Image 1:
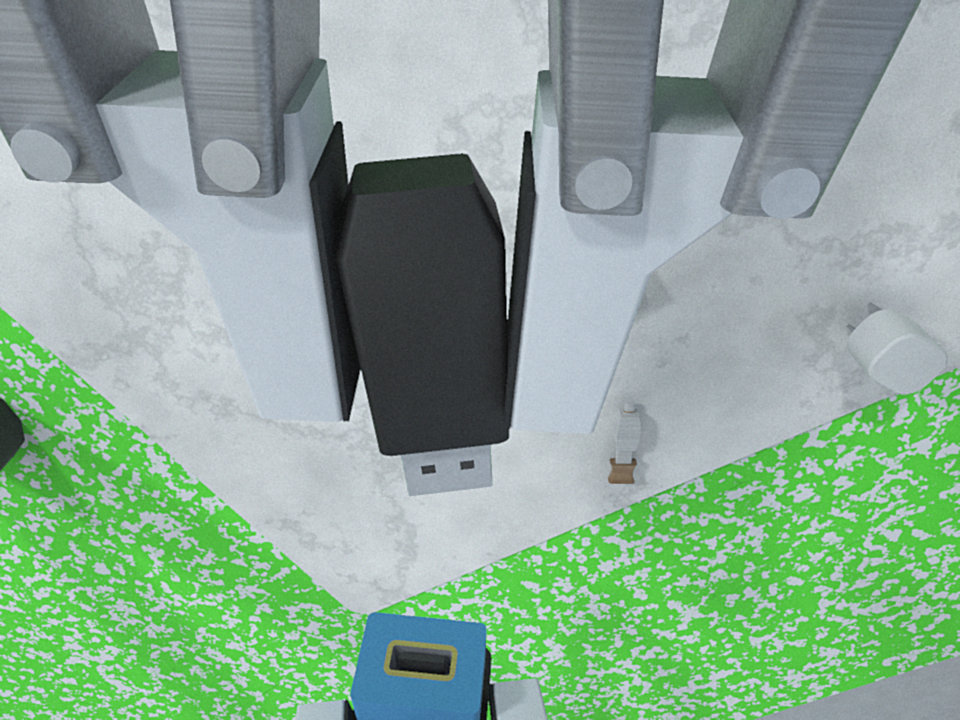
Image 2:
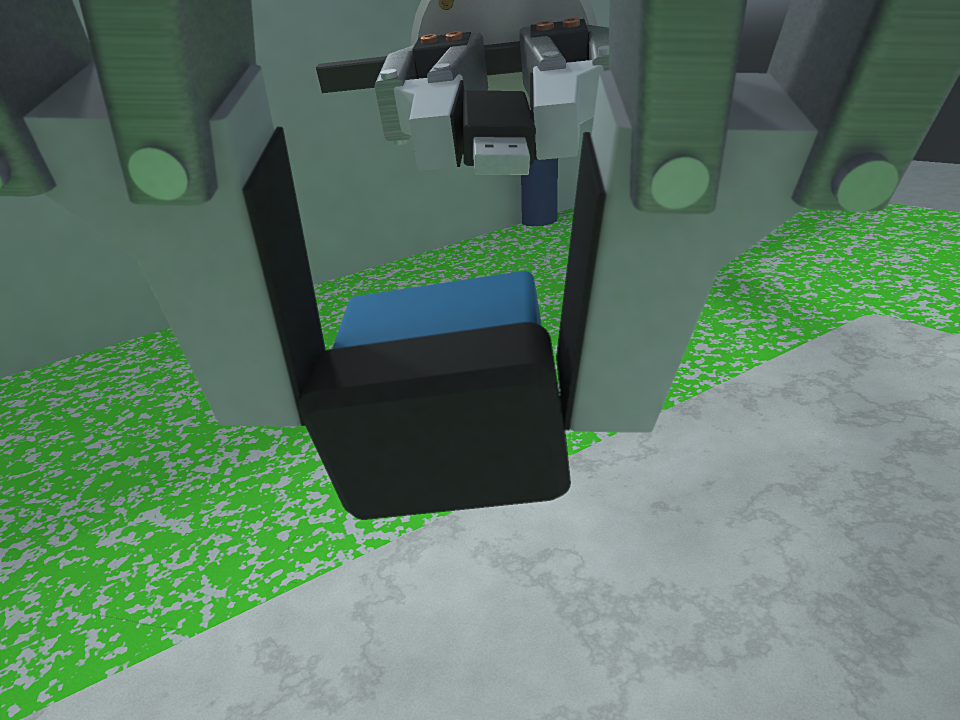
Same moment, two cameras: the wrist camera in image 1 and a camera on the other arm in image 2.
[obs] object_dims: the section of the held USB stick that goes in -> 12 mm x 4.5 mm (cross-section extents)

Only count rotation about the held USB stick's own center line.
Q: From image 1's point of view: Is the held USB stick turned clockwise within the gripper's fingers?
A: No
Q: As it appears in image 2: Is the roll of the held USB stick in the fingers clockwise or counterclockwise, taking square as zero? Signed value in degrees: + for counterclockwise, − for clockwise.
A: -7.8
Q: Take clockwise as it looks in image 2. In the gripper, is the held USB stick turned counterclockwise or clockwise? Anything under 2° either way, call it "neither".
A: Clockwise
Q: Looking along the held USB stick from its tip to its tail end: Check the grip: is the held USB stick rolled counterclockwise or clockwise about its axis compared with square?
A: Clockwise
